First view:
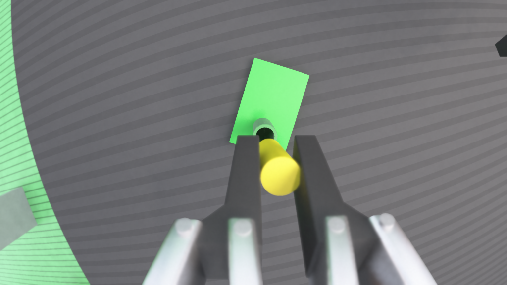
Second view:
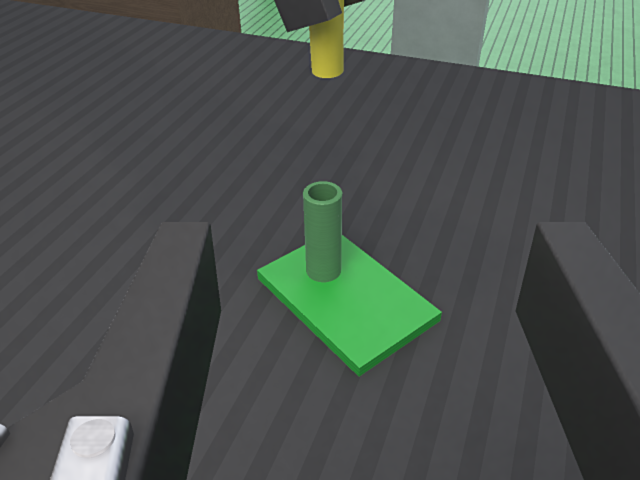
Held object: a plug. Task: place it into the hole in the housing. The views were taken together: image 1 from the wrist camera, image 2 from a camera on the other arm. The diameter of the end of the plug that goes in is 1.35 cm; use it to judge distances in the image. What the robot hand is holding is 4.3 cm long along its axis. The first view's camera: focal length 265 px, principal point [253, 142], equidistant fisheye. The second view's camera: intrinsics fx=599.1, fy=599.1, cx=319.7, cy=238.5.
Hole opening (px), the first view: [265, 136]
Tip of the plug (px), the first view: [268, 150]
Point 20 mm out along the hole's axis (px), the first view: [266, 141]
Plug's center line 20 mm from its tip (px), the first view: [273, 160]
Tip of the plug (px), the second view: [327, 70]
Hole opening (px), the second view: [322, 192]
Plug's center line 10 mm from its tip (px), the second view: [326, 46]
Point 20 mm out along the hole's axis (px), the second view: [322, 156]
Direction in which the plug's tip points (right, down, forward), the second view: [0.04, 0.73, 0.68]
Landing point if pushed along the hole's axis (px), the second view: [328, 193]
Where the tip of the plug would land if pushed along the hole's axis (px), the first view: [264, 132]
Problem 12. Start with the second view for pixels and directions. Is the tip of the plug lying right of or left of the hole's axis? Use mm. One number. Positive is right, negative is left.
2.7
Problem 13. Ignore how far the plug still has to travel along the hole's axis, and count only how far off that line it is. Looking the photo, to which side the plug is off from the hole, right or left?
Right
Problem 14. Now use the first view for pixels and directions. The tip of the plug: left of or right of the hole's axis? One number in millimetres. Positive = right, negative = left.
-0.8
